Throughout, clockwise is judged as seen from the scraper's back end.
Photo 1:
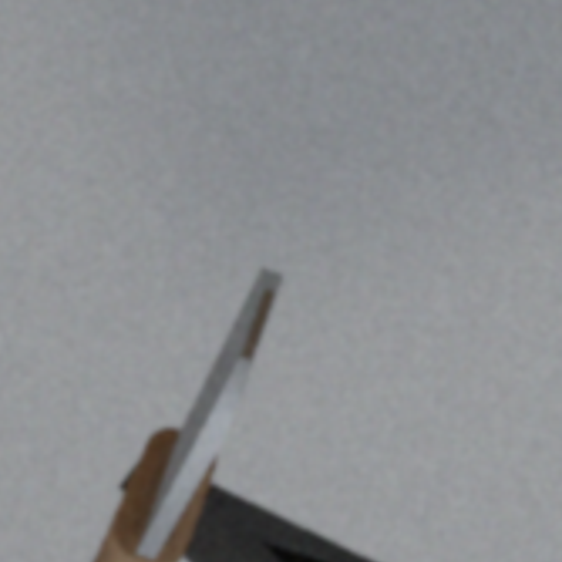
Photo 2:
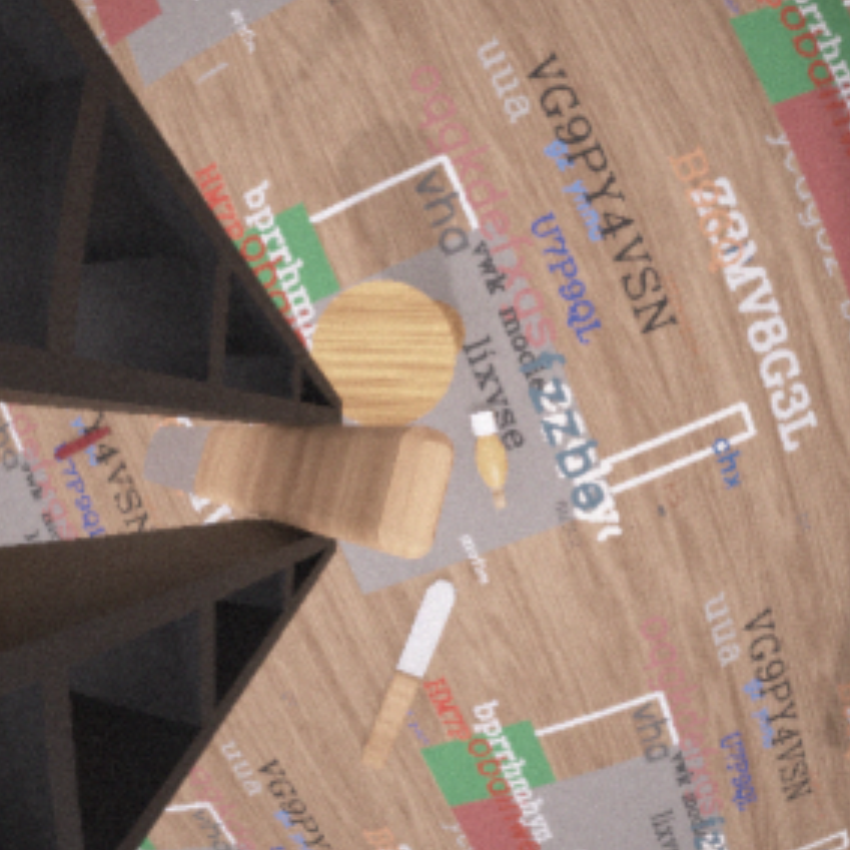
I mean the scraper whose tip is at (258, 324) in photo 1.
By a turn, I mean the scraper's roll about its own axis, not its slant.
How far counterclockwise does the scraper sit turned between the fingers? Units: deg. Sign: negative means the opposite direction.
-15

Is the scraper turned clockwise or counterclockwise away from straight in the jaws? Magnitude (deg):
clockwise, 15 degrees

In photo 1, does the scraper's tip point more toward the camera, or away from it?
toward

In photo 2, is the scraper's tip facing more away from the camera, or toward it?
away
